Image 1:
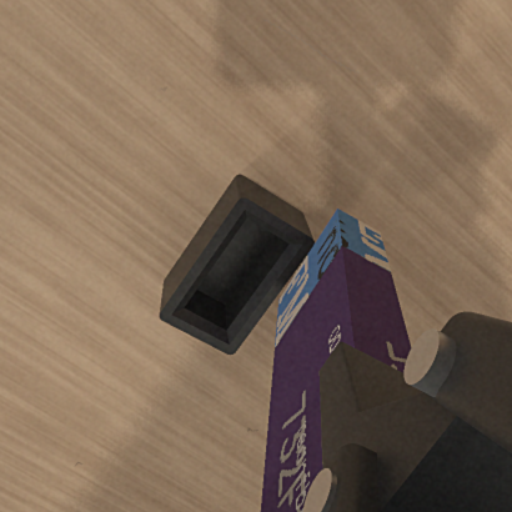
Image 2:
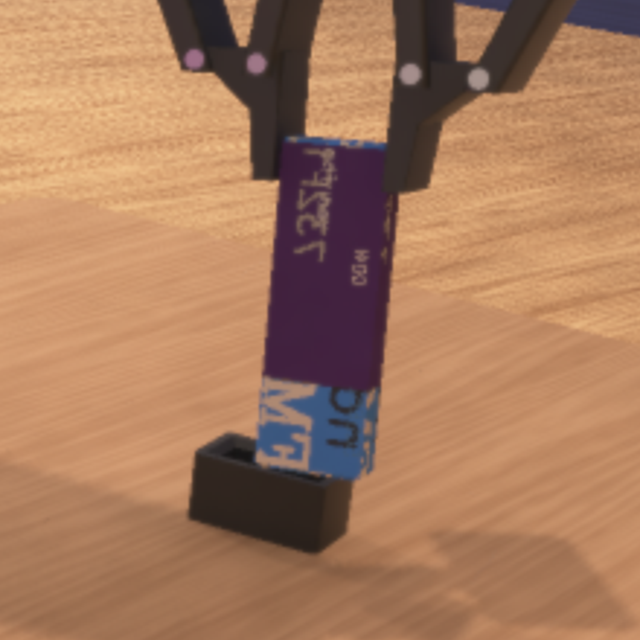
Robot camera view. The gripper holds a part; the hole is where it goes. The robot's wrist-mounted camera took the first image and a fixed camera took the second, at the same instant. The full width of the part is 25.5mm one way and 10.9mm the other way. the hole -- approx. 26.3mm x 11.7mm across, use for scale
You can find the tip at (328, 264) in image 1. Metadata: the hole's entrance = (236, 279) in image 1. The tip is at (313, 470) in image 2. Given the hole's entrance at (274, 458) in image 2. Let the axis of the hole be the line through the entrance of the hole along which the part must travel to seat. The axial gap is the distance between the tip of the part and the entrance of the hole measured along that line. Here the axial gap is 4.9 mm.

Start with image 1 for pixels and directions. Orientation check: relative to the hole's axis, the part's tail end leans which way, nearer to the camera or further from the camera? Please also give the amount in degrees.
2° nearer

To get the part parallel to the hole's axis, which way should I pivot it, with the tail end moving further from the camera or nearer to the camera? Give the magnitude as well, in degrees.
2° further

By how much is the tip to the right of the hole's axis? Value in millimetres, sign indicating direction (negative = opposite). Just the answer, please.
20.8

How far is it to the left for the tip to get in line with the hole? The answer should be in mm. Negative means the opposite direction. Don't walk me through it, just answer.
20.8

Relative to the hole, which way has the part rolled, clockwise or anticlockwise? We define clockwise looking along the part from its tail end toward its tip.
anticlockwise

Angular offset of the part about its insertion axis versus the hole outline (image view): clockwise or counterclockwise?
counterclockwise
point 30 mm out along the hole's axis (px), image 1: (243, 348)
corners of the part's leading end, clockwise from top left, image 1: (338, 212), (374, 232), (318, 314), (284, 296)
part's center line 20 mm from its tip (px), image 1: (331, 307)
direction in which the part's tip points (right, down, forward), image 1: [-0.02, -0.36, 0.93]
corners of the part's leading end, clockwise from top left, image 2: (259, 465), (271, 459), (367, 474), (356, 481)
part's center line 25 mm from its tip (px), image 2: (322, 366)
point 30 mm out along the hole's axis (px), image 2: (289, 343)
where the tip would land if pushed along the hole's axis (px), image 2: (310, 489)
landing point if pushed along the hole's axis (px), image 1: (324, 256)

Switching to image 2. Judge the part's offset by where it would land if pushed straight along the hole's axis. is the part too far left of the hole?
no

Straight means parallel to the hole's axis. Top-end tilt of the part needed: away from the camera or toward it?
The top end needs tilting 8° toward the camera.

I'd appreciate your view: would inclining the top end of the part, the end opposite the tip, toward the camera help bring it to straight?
Yes
